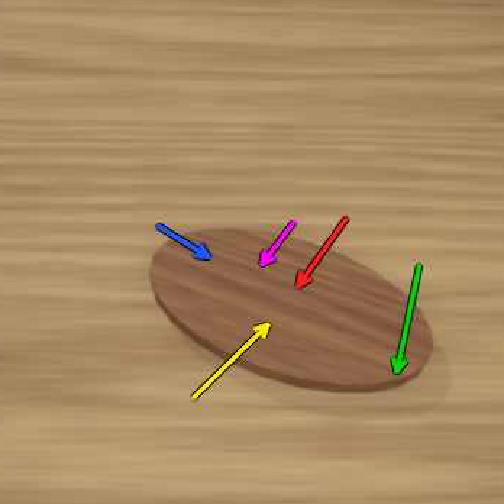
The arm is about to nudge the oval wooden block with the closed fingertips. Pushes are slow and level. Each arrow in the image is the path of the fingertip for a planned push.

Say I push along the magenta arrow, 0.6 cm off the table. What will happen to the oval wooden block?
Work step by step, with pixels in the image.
The push goes from (293, 222) to (262, 264).
In the image, it goes mostly down.
The center of mass is at (286, 306).
The push's line passes left of the center of mass.
Pushing down, left of the center of mass, turns it counterclockwise.
Answer: It slides, and turns counterclockwise by about 20° (seen from above).
